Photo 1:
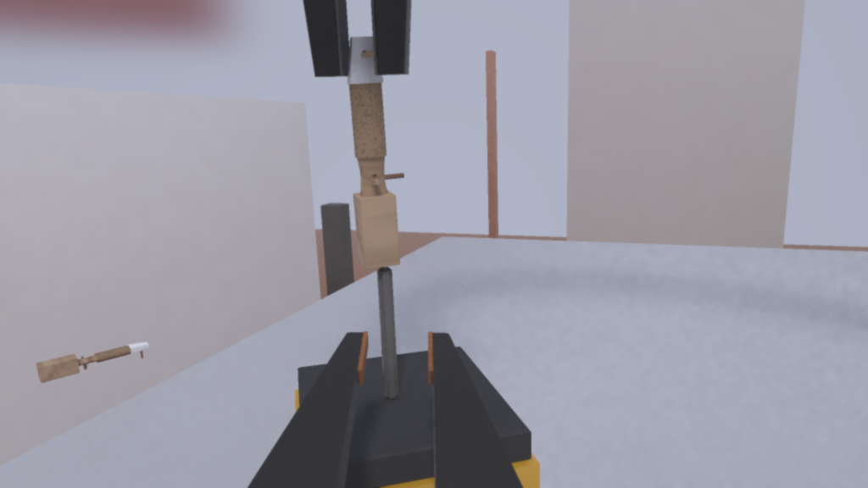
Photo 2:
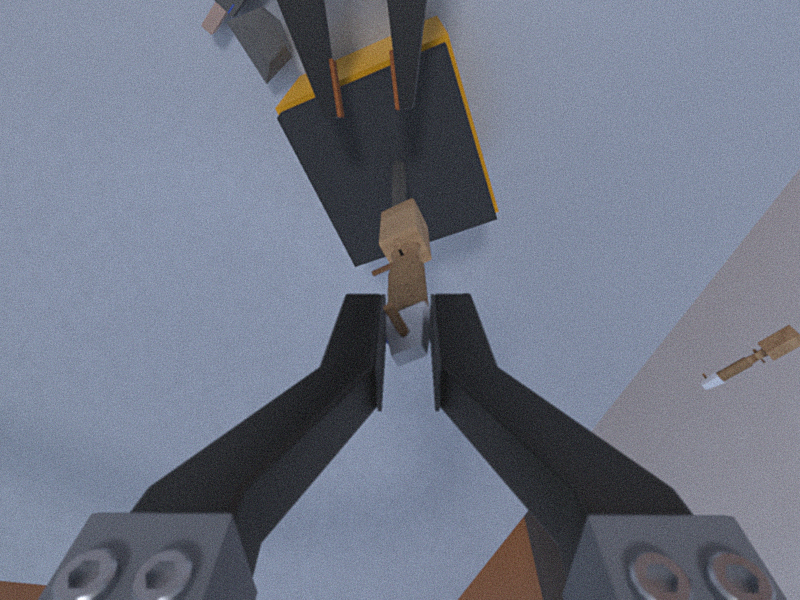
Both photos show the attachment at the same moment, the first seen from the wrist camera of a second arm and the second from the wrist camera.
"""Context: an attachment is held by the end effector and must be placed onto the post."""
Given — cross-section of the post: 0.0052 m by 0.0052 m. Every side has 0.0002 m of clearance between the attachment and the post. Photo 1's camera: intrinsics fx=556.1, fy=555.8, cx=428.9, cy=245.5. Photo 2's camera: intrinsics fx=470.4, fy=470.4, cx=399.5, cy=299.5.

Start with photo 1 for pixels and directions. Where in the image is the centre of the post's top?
[384, 267]
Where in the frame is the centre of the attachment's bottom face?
[379, 262]
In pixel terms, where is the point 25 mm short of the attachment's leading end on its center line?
[373, 193]
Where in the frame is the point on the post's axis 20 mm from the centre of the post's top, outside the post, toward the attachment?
[381, 211]
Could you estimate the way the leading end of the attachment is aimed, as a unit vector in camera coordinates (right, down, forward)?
[0.05, 0.96, 0.28]
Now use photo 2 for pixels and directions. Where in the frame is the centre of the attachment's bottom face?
[404, 220]
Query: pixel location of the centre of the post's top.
[399, 217]
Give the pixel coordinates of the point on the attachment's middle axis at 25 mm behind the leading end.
[405, 251]
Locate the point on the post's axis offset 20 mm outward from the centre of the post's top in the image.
[399, 246]
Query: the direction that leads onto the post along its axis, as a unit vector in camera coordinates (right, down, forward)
[-0.01, -0.60, 0.80]
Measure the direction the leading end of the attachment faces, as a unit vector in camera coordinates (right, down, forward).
[0.00, -0.52, 0.85]
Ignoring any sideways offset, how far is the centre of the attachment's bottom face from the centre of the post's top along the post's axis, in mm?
2 mm
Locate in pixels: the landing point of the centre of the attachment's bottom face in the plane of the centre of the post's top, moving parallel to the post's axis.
[404, 218]
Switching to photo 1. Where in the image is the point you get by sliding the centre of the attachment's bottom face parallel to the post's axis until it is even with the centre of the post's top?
[379, 267]
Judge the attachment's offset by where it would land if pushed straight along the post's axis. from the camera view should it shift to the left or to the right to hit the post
to the right
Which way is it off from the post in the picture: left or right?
Left
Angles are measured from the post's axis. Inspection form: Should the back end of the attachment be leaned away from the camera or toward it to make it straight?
The back end should be leaned 5° away from the camera.
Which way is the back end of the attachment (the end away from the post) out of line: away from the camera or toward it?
Toward it
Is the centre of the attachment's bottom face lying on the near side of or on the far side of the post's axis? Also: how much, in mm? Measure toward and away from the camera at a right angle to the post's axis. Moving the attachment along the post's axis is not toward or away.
0 mm
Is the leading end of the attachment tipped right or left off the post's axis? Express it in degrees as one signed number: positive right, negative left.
1
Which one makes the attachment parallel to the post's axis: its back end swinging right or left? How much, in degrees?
1 deg right
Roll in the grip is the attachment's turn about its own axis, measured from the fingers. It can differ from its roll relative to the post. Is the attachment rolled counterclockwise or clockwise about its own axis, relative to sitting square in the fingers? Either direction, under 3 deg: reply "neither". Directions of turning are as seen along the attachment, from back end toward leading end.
Counterclockwise
